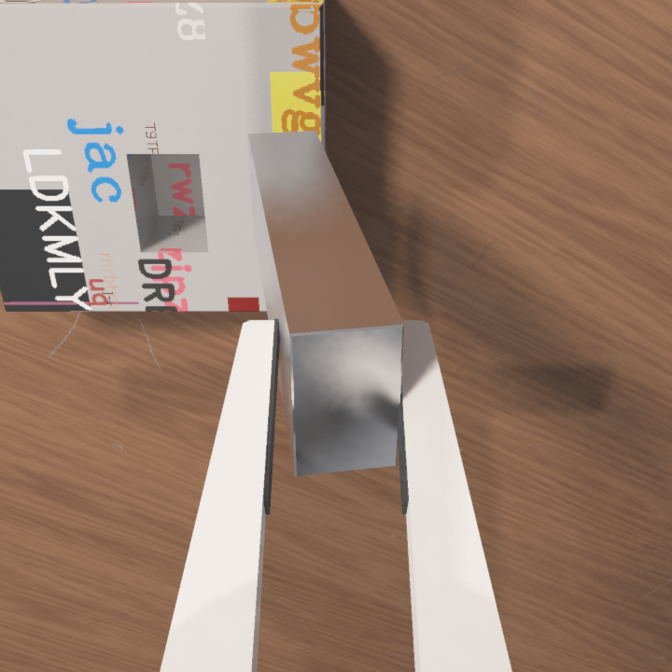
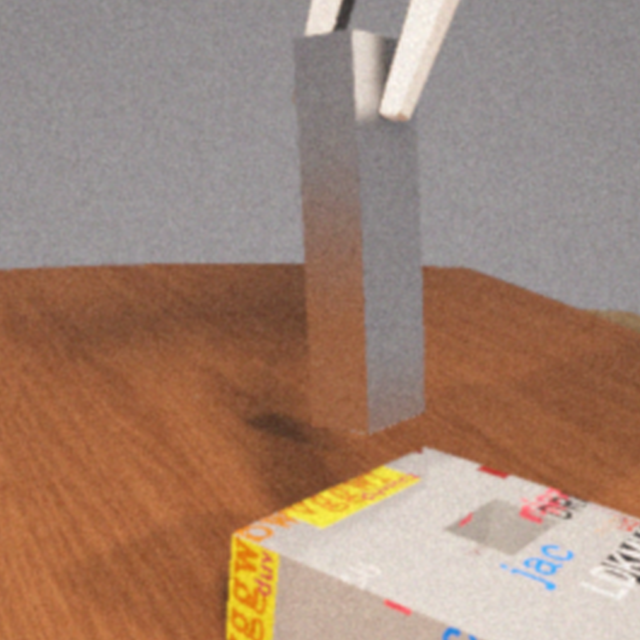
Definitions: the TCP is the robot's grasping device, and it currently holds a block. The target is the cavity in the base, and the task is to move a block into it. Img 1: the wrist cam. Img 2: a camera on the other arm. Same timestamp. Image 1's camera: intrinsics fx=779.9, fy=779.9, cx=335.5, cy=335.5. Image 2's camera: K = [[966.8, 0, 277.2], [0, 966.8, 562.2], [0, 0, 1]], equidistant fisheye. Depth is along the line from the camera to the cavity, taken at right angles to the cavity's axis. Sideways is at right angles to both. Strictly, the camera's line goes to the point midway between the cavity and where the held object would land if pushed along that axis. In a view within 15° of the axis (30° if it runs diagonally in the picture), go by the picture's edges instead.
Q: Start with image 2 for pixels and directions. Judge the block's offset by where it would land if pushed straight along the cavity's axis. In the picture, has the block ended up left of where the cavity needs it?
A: Yes

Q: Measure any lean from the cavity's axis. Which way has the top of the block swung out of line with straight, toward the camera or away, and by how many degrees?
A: Away from the camera, 4°

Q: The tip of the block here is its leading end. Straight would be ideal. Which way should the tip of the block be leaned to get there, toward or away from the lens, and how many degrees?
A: Away from the lens, 4°

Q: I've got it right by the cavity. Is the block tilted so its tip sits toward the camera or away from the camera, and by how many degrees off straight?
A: Tip toward the camera, 4°

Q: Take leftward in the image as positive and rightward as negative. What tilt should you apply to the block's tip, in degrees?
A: 8°

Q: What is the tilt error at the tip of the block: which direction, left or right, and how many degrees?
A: Right, 8°

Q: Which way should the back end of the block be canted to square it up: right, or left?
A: It should be canted right.

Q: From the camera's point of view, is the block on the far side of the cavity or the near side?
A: The far side
